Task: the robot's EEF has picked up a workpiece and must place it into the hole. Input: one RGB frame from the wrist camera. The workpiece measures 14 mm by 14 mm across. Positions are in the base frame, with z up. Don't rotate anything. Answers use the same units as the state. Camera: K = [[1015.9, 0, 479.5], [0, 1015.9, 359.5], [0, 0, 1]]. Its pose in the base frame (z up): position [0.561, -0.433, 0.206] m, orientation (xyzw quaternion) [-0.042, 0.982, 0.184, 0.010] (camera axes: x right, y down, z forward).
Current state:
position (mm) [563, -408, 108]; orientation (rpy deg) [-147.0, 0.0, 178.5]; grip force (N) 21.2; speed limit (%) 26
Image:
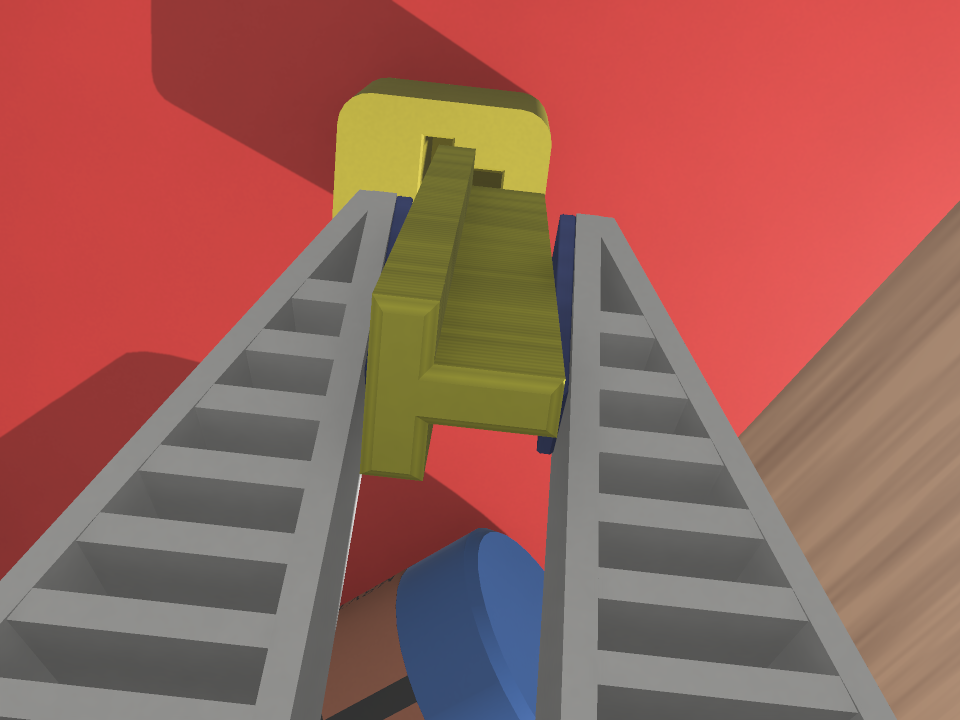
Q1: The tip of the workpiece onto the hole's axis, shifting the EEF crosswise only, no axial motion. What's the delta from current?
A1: [6, 8, 0]
